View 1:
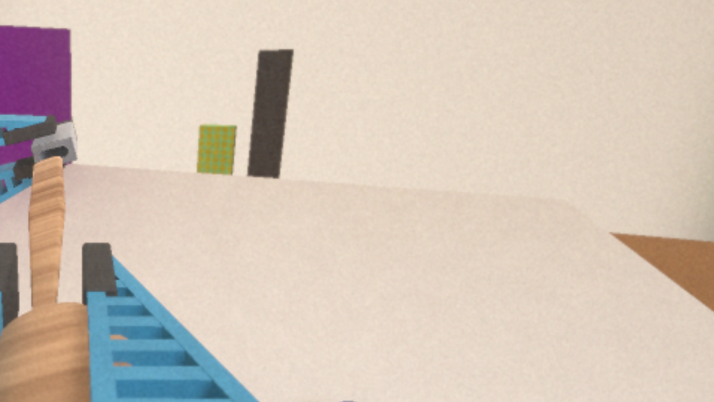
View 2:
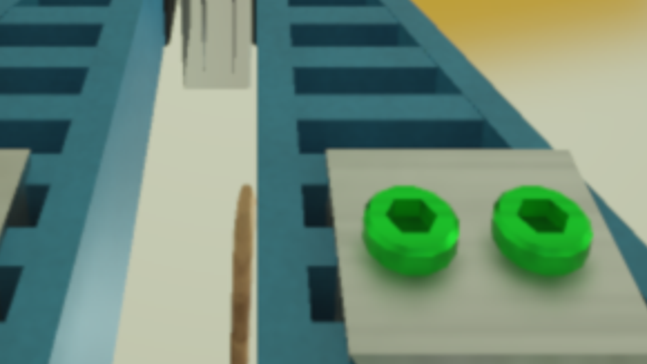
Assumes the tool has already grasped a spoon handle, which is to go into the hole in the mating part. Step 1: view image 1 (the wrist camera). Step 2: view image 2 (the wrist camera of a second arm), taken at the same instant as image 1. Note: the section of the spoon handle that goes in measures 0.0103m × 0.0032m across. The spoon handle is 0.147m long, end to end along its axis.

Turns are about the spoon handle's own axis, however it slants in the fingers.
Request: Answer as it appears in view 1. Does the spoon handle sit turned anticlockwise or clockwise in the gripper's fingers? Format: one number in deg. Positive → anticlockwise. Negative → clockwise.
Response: 18
